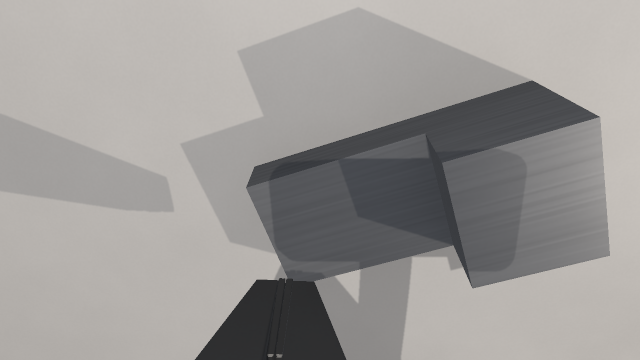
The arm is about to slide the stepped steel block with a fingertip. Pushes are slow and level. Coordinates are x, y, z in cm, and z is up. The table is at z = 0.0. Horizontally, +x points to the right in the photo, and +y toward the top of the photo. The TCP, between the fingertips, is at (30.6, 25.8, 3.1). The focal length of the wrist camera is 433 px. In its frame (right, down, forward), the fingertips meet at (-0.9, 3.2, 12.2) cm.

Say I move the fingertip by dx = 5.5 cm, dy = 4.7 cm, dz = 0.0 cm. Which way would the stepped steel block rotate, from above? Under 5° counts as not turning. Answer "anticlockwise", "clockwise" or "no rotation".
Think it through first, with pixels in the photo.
The push goes from (286, 294) to (515, 139).
In the photo, it goes mostly right.
The center of mass is at (438, 190). Projected to the push's height, it's at (453, 221).
The push's line passes above the center of mass.
Pushing right, above the center of mass, turns it clockwise.
Answer: clockwise

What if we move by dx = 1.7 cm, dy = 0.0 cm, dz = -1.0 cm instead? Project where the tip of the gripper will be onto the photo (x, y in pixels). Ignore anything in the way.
(347, 272)

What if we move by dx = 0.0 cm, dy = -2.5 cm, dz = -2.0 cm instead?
(294, 311)

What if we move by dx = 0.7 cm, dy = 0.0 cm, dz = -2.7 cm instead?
(314, 240)
